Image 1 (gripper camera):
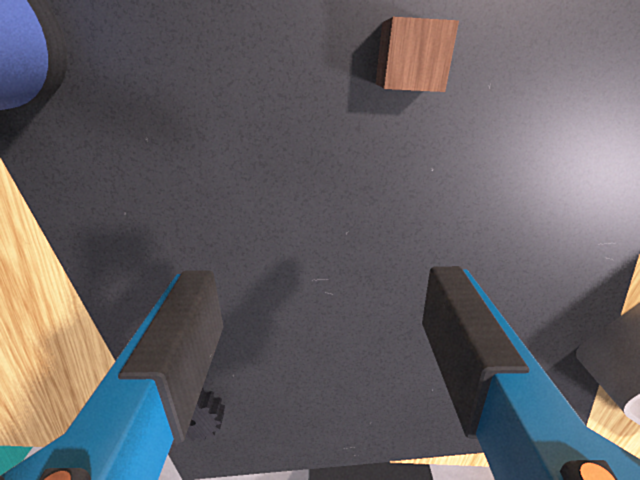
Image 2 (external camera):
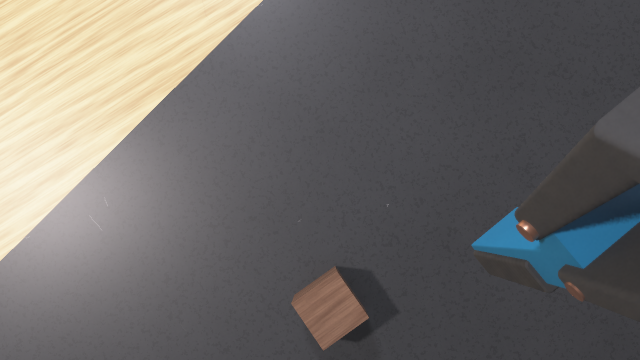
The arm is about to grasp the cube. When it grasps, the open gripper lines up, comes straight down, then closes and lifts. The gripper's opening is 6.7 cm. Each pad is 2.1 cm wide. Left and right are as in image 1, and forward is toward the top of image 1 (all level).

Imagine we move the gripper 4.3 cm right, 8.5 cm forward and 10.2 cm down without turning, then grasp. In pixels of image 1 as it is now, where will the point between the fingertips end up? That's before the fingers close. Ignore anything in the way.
[412, 20]

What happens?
It's held firmly, and lifts cleanly.
